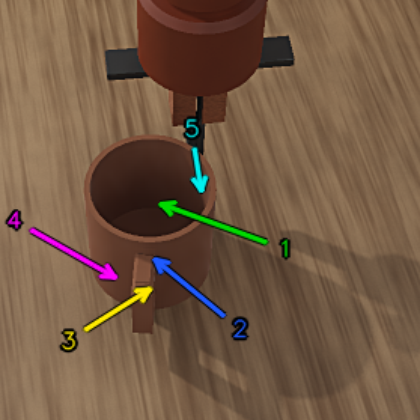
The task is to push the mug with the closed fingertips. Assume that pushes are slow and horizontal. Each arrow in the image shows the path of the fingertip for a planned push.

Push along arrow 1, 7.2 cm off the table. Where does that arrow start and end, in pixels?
From [265, 242] to [161, 204]

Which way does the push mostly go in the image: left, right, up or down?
left

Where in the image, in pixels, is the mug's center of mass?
[149, 236]

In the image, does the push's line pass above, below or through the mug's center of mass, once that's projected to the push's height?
Through it

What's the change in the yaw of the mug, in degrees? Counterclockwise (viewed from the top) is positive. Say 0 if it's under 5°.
0
